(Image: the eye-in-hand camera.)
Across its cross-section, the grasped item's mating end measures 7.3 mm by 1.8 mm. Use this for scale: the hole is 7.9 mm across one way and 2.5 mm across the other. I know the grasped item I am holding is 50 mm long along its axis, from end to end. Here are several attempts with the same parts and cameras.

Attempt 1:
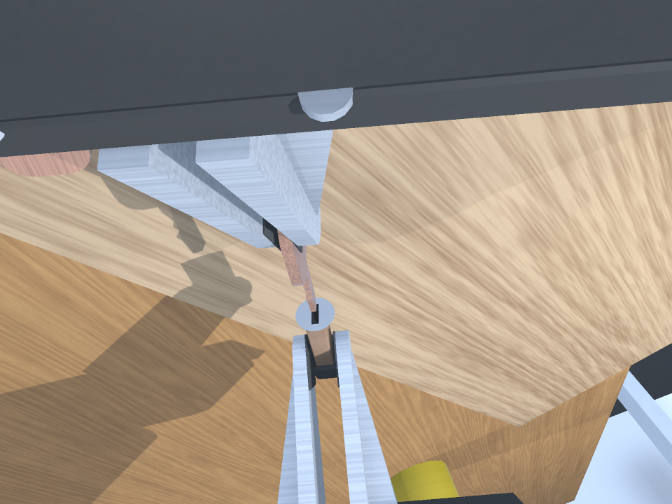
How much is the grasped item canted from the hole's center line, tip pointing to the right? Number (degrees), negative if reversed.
0.0
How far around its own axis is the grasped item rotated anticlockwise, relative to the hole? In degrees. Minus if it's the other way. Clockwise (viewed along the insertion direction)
0.0
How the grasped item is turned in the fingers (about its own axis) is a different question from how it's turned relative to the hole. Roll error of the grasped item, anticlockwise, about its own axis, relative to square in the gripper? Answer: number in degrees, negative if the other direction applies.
4.2
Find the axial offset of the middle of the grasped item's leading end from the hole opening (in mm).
3.3 mm

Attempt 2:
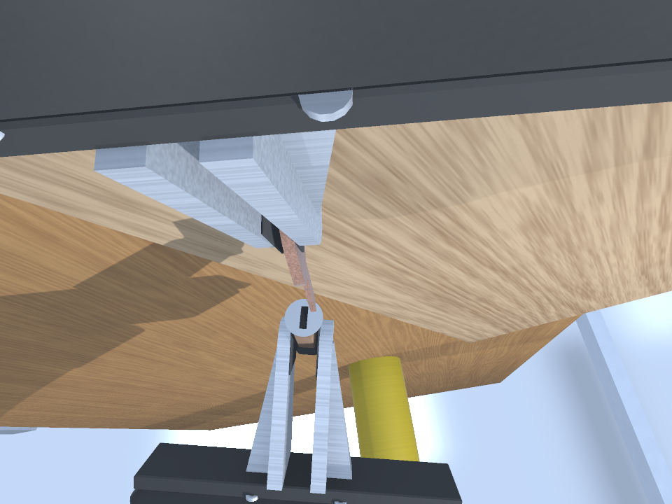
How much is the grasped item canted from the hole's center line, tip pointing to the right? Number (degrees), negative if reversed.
6.3
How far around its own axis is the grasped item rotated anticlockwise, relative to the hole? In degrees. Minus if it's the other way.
10.6
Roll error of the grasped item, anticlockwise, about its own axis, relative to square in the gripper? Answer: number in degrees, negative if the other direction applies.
7.0
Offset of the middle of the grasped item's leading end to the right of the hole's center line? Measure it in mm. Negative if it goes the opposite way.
3.6
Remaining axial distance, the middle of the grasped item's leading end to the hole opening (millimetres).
Can't tell exactly from nearly end-on: about 4 to 19 mm. A look from the side would settle it.

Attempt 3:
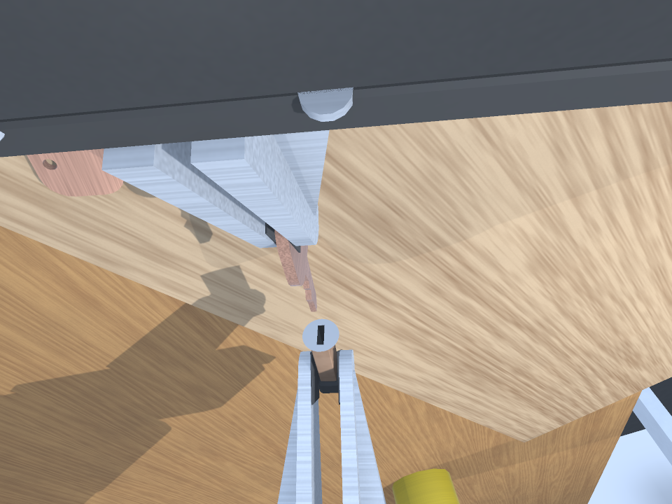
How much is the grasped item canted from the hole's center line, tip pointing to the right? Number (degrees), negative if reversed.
0.0
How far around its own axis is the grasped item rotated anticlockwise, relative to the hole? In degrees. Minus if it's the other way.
0.0
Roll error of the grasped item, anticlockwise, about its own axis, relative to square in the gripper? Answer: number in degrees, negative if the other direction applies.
0.0
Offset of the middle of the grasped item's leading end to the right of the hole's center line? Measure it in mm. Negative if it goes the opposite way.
0.0
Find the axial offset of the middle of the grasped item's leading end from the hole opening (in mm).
16.5 mm

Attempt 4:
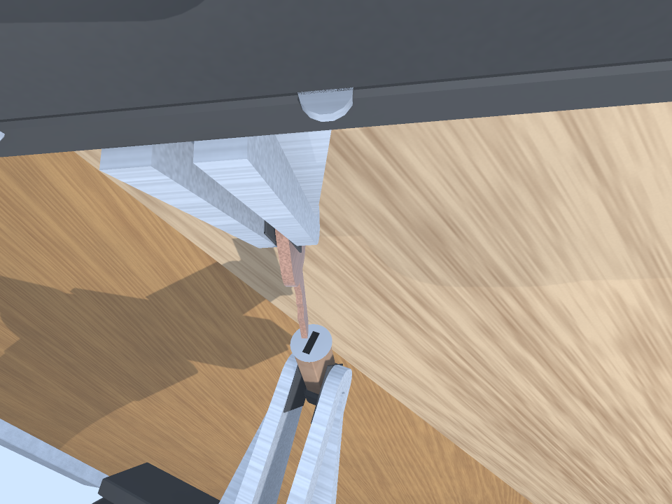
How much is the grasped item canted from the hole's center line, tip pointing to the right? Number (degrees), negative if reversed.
-7.7
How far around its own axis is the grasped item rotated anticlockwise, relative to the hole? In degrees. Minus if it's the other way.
22.0
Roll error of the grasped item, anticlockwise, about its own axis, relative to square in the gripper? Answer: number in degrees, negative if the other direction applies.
0.4
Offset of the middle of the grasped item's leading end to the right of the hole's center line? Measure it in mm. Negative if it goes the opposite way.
-1.3
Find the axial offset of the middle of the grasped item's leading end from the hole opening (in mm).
3.9 mm

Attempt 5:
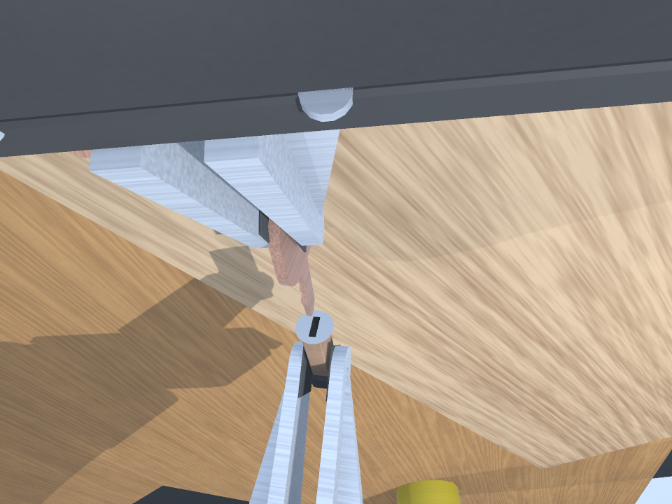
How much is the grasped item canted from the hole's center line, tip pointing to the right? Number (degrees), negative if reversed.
-2.6
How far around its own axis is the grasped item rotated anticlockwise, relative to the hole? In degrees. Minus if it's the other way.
-2.0
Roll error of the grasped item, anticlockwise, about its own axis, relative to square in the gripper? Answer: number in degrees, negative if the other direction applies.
-10.7
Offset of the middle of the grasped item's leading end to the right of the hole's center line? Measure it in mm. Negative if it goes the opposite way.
-0.2
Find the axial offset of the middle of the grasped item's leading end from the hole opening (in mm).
8.6 mm

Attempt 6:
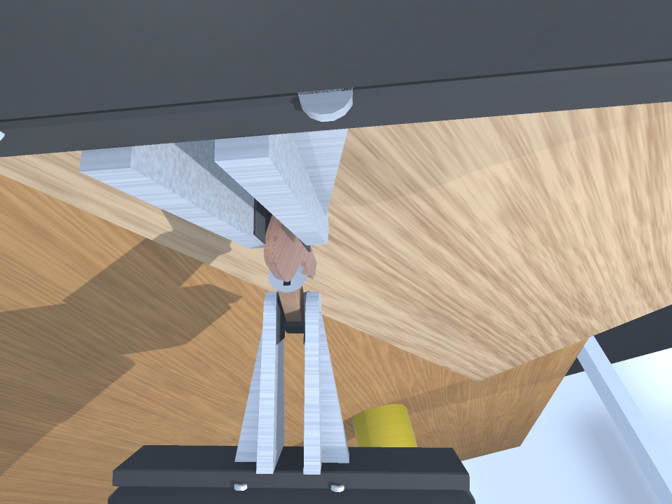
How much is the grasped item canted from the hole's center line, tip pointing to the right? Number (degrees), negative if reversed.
5.5
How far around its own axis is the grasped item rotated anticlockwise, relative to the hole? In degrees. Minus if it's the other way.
-17.2
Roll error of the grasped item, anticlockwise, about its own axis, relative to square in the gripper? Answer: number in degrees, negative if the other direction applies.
-18.1
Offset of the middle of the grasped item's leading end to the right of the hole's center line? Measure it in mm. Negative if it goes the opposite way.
8.3
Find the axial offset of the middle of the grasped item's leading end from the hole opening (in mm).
0.4 mm

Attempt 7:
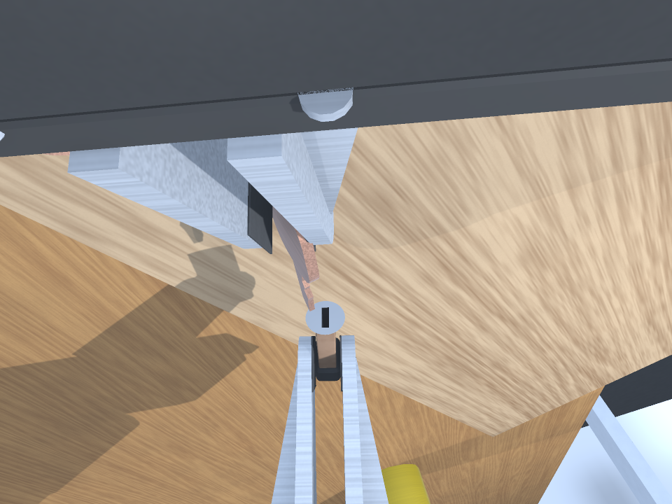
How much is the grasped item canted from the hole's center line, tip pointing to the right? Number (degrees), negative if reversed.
4.7
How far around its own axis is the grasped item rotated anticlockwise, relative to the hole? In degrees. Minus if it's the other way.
25.9
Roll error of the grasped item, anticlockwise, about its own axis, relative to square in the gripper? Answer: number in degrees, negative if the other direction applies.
27.9
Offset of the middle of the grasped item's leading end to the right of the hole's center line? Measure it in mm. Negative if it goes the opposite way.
-4.4
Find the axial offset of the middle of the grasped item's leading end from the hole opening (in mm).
4.5 mm

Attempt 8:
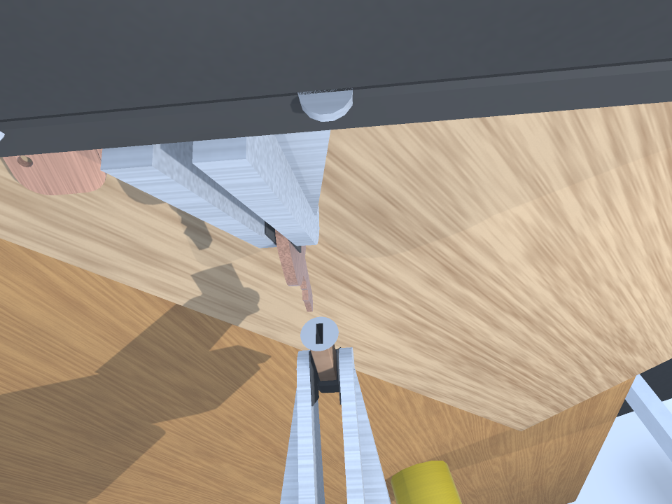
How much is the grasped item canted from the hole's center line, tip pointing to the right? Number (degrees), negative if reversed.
-2.0
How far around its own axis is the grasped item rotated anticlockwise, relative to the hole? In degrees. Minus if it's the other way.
-2.0
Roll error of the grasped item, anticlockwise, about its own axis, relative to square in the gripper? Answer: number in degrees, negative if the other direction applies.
0.0
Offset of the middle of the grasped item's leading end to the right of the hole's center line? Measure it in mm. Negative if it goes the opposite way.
-0.9
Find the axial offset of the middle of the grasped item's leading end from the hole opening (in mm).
11.1 mm
